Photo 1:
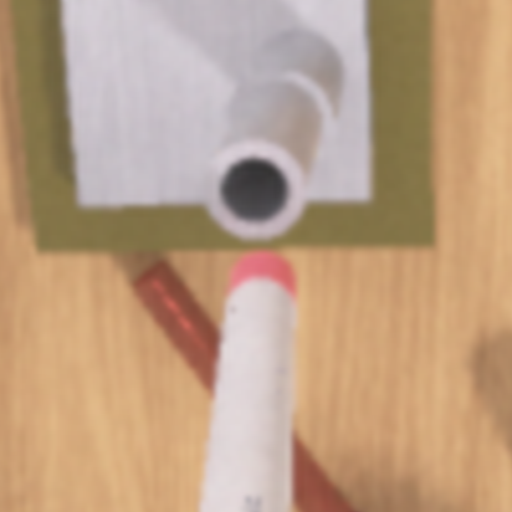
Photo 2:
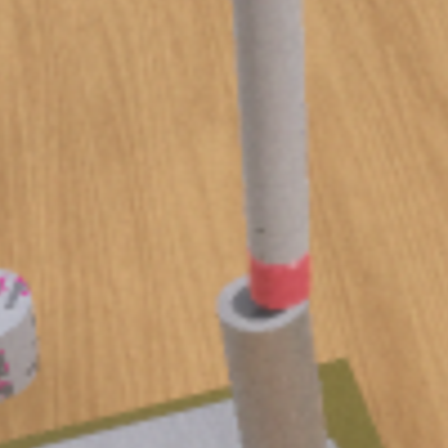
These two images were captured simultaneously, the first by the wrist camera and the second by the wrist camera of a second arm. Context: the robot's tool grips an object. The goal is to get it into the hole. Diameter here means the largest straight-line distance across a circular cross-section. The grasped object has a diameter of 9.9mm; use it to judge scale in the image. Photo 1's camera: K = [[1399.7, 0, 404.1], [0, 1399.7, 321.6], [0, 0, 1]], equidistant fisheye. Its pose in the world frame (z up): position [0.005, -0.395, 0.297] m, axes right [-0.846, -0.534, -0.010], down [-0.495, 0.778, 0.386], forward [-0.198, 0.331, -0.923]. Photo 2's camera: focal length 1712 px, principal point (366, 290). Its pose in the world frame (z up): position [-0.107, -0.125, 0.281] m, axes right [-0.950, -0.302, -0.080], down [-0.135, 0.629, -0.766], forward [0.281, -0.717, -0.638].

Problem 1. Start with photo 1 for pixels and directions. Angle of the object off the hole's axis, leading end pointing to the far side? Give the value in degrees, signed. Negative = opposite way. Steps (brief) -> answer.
Leading end at (263, 279)
50 mm back along its center line: (249, 461)
If it were straight, that would be at (219, 435)
The difference has a component of 17.5 px to the far side
At about 7.55 px/mm, that's 17.5 / 7.55 = 2.3 mm
Its back end leans asin(2.3 / 50) = 3° that way, so its leading end points to the near side
Final answer: -3
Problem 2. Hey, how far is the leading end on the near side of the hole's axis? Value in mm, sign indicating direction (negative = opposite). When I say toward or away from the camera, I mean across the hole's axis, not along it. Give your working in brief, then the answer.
Photo 1: leading end at (263, 279), hole at (254, 190)
Photo 2: leading end at (280, 292), hole at (262, 300)
Let g be the gap along the axis, d the offset away from photo 1's camera, and s the offset to the right in photo 1
s ≈ 5.4 mm
In photo 1 it looks 11.9 mm out along the axis: 0.32 g + 0.95 d - 0.04 s = 11.9
In photo 2 it looks 0.8 mm out along the axis: 0.77 g - 0.62 d - 0.14 s = 0.8
Solving: g = 9.7 mm, d = 9.5 mm
Final answer: -9.5
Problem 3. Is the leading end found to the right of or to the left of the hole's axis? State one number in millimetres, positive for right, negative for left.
5.4
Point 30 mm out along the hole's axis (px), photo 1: (229, 258)
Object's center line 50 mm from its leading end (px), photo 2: (268, 35)
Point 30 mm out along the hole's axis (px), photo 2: (239, 157)
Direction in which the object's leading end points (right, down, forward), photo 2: [0.00, 0.73, 0.68]
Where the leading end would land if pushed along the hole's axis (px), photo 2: (287, 337)
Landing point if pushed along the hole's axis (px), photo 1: (270, 257)
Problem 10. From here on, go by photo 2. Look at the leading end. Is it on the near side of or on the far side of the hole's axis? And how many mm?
Near side, 10.5 mm
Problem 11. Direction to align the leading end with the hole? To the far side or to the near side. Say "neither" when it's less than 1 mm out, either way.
Far side
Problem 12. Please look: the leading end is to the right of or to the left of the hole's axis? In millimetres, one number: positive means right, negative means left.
3.3
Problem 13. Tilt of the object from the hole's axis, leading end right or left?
Left
